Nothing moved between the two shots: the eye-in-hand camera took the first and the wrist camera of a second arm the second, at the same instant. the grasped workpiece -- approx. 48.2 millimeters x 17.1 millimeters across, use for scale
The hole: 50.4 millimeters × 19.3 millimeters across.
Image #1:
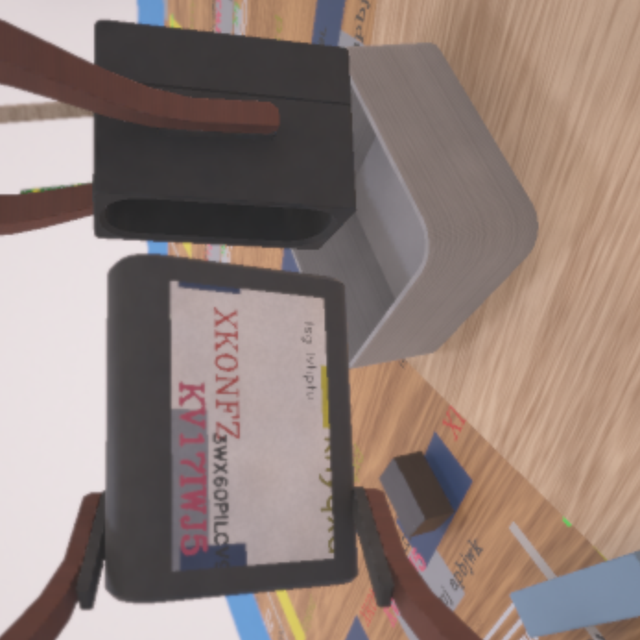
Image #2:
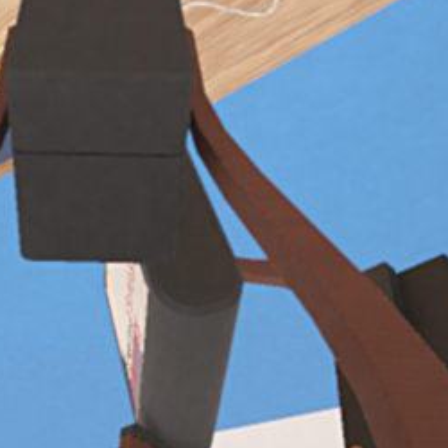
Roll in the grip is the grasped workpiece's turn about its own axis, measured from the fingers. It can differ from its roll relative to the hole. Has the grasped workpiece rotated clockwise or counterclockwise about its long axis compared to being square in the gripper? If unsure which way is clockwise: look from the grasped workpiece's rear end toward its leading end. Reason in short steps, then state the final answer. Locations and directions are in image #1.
Across its leading end, its midline runs from x=116, y=263 to x=330, y=289
Square in the fingers, that would run from x=114, y=280 to x=349, y=274
So it's rolled about 25° clockwise
=> Clockwise
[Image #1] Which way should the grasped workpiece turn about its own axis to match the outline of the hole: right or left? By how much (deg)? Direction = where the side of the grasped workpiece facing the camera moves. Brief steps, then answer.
Across its leading end, its midline runs from x=116, y=263 to x=330, y=289
Matched to the hole, that would run from x=112, y=272 to x=342, y=282
So it's rolled about 13° right
=> Left, 13 deg
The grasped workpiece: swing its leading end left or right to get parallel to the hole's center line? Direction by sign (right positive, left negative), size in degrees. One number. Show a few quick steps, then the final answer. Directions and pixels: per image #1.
Leading end at x=231, y=277
50 mm back along its center line: x=236, y=539
If it were straight, that would be at x=236, y=539
The difference has a component of 0.1 px right
At about 5.4 px/mm, that's 0.1 / 5.4 = 0.0 mm
Its rear end leans asin(0.0 / 50) = 0° that way
=> 0
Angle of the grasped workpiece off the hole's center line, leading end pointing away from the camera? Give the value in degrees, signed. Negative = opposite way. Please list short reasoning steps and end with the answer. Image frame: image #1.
If it were straight, the grasped workpiece would be seen about 72° from end-on
It's seen about 72° from end-on
Its rear end leans 72 - 72 = 0°
=> 0
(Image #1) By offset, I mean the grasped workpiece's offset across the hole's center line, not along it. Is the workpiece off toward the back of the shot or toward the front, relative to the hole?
Toward the front
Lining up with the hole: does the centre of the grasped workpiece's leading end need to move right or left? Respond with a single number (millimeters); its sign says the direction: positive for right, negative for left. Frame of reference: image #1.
-2.1
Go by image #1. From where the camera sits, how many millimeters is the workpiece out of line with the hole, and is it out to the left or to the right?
2.1 mm, to the right
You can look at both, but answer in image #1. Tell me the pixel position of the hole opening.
x=219, y=225
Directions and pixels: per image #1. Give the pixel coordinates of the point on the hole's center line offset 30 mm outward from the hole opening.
x=222, y=357
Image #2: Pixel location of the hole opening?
x=99, y=128
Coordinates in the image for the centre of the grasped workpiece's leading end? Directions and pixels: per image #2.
x=167, y=193
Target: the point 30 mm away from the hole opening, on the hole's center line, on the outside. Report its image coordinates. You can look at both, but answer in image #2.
x=97, y=229
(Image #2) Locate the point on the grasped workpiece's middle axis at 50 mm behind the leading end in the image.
x=154, y=332
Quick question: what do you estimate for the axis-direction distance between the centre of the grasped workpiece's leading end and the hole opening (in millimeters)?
16.8 mm
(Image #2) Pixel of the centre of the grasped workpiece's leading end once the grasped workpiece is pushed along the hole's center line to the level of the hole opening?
x=172, y=133
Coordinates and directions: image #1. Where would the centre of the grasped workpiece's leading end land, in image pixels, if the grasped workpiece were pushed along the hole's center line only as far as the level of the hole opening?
x=229, y=196
